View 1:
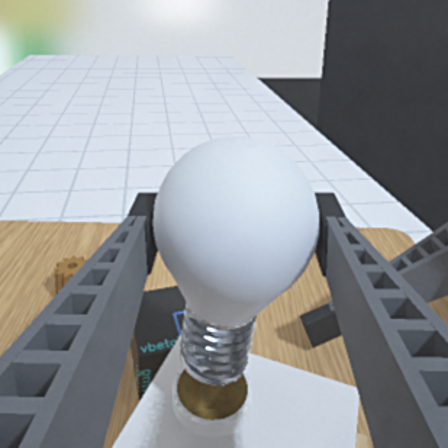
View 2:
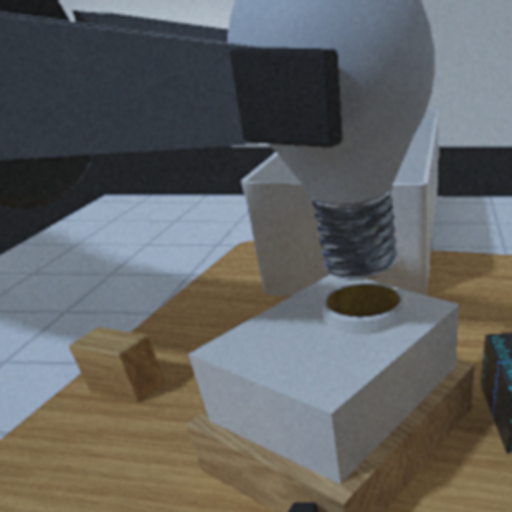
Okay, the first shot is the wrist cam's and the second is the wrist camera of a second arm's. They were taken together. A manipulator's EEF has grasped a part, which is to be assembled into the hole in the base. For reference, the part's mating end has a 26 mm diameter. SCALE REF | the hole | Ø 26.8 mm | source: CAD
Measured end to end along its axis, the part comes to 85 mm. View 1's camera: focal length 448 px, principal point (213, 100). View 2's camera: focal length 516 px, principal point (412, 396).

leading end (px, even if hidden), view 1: (213, 356)
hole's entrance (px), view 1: (212, 386)
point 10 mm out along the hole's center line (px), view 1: (213, 364)
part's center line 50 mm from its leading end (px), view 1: (232, 238)
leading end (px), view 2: (361, 263)
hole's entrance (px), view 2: (363, 299)
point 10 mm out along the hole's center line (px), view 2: (361, 273)
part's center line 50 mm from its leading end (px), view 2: (339, 99)
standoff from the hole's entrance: 13.7 mm
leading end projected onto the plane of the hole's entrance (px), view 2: (363, 299)
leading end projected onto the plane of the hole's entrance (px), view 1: (212, 386)

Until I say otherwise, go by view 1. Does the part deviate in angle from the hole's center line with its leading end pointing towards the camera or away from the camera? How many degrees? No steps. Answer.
away, 2°

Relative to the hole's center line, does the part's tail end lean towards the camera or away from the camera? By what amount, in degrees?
towards, 2°

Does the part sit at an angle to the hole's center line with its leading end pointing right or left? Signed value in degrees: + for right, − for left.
-6

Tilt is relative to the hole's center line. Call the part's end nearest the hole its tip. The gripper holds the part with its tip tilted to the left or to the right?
The tip is tilted to the left.

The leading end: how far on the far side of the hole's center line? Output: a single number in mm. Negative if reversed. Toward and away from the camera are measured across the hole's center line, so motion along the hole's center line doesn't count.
0.2
